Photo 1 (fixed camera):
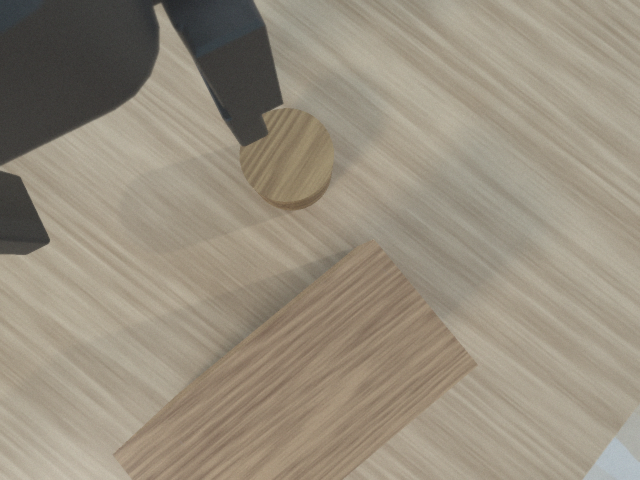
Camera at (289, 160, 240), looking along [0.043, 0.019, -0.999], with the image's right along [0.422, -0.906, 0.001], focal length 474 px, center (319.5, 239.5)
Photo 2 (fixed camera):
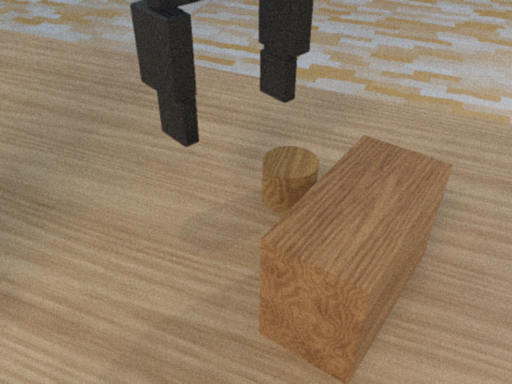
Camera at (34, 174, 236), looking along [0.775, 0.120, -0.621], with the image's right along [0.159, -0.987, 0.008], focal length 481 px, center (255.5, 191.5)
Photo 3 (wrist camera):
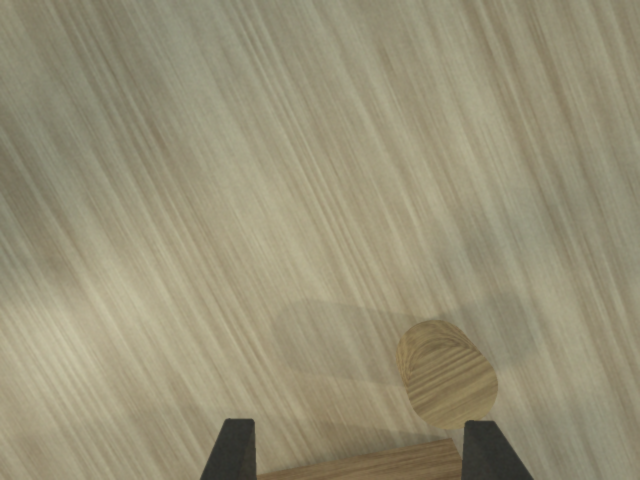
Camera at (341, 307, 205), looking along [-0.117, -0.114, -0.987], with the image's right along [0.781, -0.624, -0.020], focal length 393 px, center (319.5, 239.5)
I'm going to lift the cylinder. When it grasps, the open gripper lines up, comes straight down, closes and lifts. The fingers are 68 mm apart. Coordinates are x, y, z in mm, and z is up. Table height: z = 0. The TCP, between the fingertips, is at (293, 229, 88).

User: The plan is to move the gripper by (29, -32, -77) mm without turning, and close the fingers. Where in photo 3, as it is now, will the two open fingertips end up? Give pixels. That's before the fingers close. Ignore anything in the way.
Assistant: (363, 363) and (493, 364)

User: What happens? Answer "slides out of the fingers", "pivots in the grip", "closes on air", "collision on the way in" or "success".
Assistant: success
